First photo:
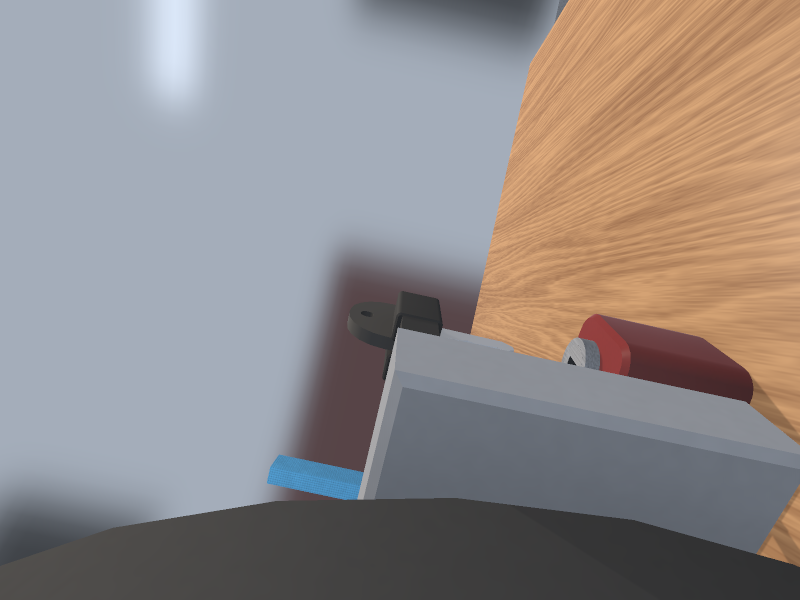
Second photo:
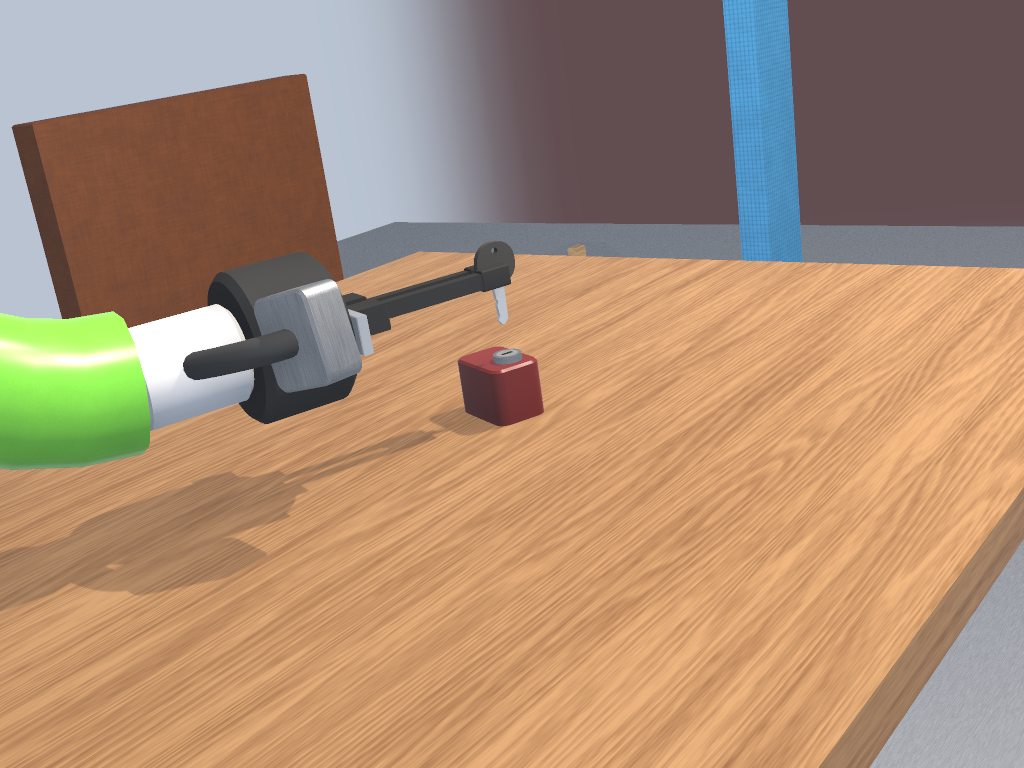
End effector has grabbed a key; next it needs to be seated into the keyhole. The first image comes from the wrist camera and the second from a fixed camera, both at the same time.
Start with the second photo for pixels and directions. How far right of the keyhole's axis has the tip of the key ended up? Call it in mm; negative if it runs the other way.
0
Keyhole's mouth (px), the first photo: (572, 365)
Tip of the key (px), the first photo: (512, 352)
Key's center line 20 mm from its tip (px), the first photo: (446, 337)
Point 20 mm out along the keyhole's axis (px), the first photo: (506, 351)
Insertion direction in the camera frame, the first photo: [0.98, 0.22, 0.03]
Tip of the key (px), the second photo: (502, 323)
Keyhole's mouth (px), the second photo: (507, 353)
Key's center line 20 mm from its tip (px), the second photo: (498, 290)
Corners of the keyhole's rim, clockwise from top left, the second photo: (500, 354), (510, 351), (513, 351), (503, 355)
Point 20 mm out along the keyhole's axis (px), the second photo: (502, 320)
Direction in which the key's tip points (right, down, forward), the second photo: [0.13, 0.94, 0.31]
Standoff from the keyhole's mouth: 18 mm
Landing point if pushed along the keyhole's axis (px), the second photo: (507, 353)
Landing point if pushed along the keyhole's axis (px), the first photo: (571, 365)
